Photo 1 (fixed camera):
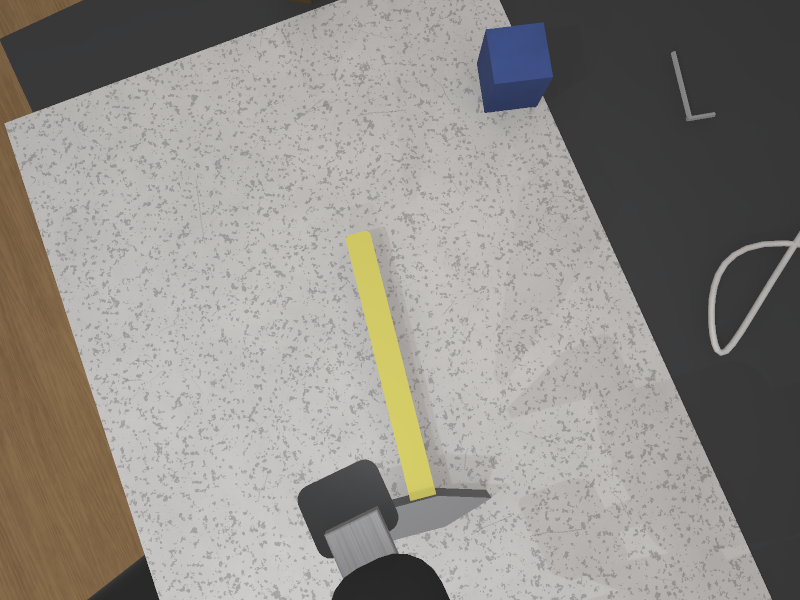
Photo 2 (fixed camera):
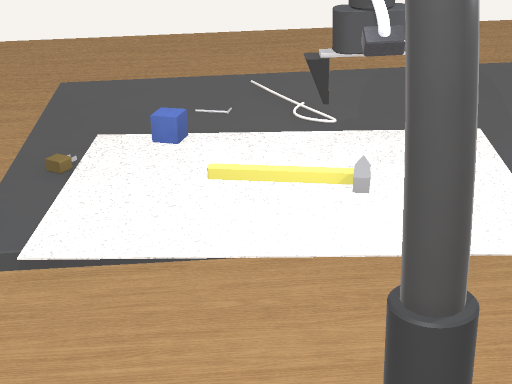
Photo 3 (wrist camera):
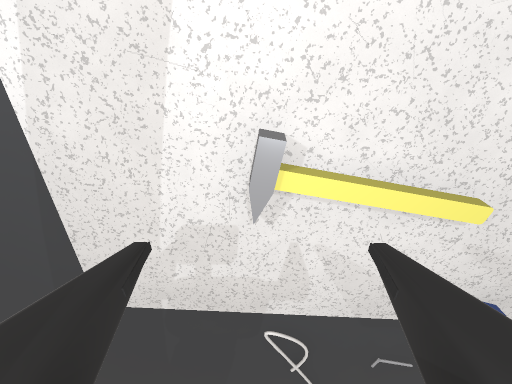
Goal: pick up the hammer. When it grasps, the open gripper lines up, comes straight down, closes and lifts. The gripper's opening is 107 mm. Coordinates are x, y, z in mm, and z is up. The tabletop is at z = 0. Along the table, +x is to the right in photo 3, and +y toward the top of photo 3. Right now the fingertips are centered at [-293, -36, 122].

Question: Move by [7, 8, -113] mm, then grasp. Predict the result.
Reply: It's held firmly, and lifts cleanly.
